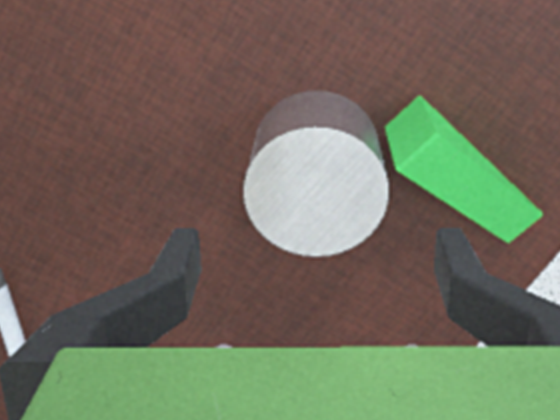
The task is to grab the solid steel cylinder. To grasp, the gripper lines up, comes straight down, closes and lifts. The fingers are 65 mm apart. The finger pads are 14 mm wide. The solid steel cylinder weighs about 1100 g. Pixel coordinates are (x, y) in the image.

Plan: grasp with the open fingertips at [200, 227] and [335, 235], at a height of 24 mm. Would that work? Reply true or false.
false
